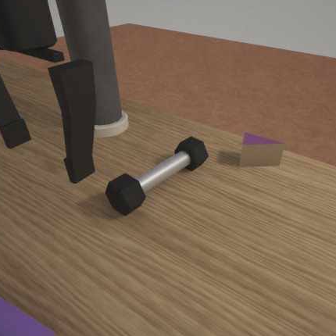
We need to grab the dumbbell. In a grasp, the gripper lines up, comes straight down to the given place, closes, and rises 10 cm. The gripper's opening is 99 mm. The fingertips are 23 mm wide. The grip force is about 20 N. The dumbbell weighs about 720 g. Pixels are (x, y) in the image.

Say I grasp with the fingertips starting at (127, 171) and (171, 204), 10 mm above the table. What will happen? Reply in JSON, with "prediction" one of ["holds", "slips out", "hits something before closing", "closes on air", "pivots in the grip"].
{"prediction": "holds"}
